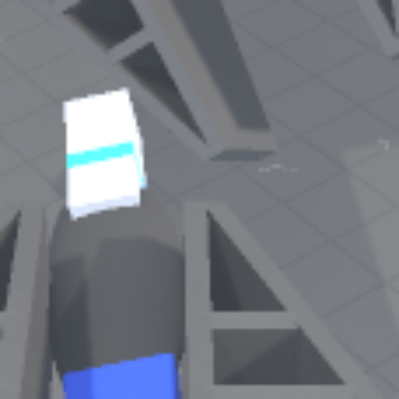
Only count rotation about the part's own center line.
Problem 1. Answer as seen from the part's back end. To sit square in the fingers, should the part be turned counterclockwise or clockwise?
Clockwise
